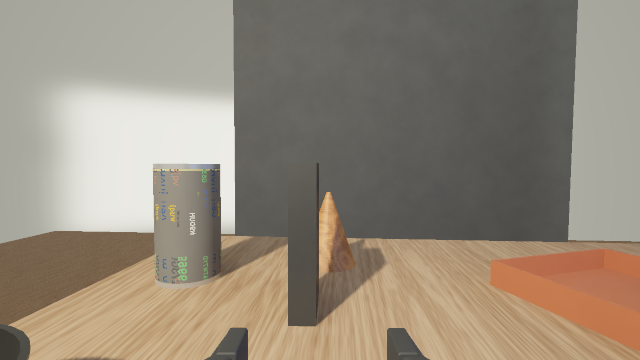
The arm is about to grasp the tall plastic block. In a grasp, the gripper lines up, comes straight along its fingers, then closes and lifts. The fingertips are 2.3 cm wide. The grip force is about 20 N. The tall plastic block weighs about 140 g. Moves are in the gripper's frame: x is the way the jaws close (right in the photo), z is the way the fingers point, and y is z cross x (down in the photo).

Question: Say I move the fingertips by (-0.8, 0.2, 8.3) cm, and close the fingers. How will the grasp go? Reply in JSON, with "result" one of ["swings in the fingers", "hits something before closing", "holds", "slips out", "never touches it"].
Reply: {"result": "never touches it"}

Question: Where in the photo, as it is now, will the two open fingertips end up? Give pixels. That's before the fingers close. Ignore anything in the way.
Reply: (262, 288) and (351, 288)
